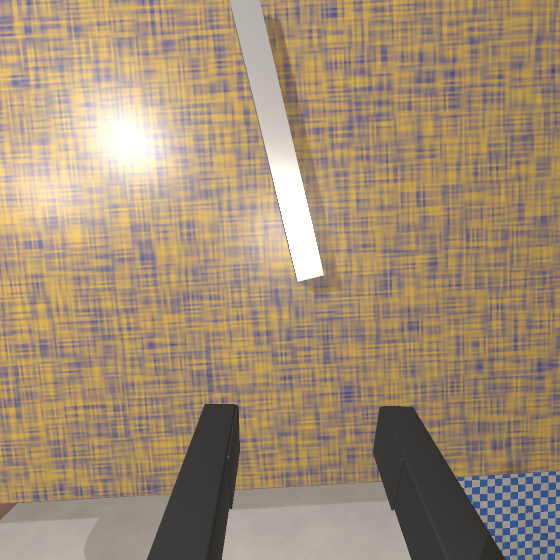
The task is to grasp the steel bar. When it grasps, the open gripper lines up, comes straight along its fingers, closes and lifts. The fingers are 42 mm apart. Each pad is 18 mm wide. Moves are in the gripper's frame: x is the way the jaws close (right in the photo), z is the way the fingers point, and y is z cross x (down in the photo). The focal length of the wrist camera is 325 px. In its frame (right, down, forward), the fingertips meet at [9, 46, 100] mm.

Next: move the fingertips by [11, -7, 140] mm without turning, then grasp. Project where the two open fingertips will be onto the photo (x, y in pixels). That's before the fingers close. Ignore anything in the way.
[277, 268] and [336, 269]

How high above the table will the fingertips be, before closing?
7 mm

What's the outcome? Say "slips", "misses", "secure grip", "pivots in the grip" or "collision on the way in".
pivots in the grip
